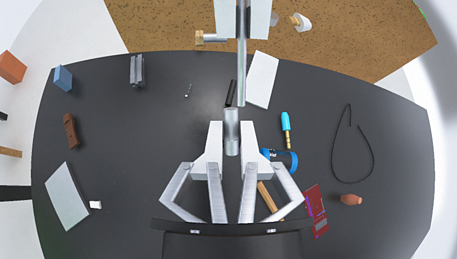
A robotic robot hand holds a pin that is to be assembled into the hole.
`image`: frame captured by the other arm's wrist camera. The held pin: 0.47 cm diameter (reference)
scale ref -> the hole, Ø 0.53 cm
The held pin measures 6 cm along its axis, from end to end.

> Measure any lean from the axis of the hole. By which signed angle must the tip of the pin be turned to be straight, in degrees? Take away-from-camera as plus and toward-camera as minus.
-5.9°
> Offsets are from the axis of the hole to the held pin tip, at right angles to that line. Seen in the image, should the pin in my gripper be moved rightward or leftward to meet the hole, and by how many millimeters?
Leftward, 6.1 mm
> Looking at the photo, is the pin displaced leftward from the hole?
No
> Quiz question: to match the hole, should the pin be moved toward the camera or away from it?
Away from it
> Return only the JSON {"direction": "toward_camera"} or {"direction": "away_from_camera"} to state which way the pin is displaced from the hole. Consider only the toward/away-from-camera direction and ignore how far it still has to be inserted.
{"direction": "toward_camera"}
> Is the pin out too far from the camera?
No
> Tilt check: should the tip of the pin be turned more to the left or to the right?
right
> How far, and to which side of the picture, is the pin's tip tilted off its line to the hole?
1.7° to the left
